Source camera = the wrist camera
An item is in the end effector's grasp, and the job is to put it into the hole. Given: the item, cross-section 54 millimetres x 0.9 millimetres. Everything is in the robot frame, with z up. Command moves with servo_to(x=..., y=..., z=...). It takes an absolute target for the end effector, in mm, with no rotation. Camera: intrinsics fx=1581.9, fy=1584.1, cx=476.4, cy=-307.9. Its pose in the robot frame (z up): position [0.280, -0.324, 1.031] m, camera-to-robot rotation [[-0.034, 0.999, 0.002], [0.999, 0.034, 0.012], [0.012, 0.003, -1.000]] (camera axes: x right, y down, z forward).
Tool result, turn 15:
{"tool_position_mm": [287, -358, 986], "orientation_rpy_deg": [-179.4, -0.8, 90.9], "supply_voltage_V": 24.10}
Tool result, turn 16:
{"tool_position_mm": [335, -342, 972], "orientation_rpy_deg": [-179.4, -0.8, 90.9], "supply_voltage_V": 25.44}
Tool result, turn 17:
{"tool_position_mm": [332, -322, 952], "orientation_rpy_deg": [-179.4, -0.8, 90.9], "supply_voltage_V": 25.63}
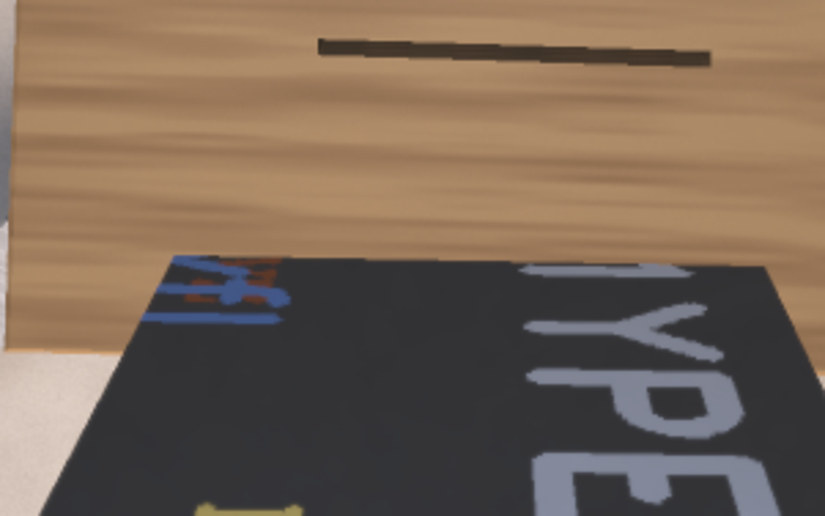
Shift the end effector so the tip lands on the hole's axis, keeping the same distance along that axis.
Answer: servo_to(x=330, y=-315, z=952)
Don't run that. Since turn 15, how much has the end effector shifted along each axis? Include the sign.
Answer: [45, 36, -34]
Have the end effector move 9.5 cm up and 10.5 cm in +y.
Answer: servo_to(x=332, y=-217, z=1047)
